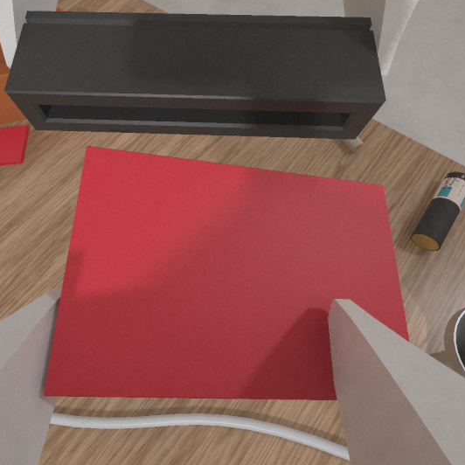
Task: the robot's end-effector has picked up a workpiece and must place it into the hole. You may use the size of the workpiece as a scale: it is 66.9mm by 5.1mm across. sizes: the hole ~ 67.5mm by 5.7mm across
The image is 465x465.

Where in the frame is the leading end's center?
(242, 171)

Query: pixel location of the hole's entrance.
(192, 117)

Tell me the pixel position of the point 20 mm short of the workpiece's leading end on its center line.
(243, 261)

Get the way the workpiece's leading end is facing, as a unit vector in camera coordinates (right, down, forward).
[0.04, -0.93, 0.38]

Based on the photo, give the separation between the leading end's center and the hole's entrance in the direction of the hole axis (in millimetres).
10.2

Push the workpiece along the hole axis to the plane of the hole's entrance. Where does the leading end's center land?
(241, 131)

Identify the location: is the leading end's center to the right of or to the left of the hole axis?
right

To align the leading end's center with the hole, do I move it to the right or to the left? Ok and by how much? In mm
11.2 mm left

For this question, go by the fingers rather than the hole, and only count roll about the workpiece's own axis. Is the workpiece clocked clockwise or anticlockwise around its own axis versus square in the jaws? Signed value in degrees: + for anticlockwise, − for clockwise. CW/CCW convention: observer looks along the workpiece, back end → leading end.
-13

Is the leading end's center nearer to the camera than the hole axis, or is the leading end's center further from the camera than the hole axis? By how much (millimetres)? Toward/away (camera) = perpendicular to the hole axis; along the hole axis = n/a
5.5 mm further

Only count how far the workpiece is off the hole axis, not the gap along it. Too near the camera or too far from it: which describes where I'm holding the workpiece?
Too far from it.

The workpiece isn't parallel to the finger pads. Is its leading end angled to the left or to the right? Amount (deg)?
0 deg

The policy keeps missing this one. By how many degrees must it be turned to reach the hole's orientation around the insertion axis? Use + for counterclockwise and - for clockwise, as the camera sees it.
13°

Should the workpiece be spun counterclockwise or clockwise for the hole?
Counterclockwise

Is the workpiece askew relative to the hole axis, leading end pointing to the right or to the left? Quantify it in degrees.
0 deg

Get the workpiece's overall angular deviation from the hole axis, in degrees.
0
